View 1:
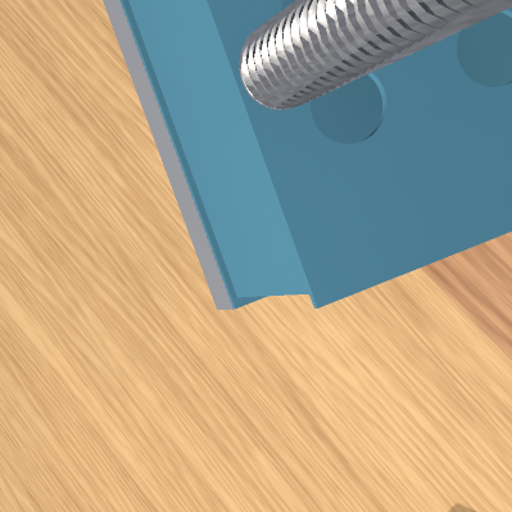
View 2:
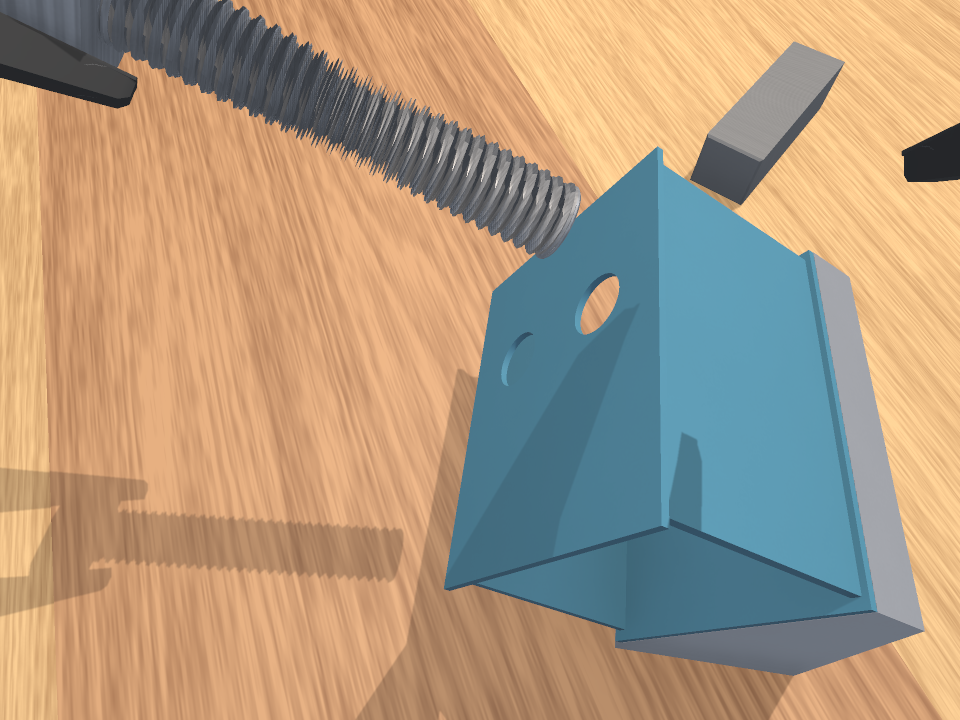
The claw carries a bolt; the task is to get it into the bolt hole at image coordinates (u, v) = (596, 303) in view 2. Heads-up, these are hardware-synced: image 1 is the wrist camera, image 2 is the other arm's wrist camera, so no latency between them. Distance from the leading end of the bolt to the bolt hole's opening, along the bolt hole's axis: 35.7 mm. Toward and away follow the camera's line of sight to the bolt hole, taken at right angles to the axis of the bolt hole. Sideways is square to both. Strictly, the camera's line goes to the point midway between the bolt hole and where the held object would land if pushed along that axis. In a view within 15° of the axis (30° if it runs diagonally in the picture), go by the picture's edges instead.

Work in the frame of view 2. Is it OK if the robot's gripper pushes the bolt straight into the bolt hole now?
No. Swing the bolt's rear end 3° toward the top of the picture and 5° toward the viewer, pivoting on its tip. Shift the bolt 13.8 mm toward the bottom of the picture and 28.3 mm away from the viewer. Then slide it straight in.
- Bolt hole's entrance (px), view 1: (348, 104)
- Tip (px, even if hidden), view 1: (278, 66)
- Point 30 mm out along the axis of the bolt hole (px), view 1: (403, 75)
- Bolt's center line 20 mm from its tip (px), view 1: (322, 41)
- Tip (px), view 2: (559, 223)
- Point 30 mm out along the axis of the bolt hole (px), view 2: (515, 260)
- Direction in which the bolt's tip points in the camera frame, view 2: [0.88, 0.38, 0.28]
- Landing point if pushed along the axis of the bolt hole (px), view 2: (667, 286)
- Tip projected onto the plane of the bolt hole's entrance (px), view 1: (231, 102)
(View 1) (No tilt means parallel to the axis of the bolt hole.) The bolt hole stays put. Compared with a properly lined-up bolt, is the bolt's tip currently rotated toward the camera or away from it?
The tip is rotated 5° toward the camera.
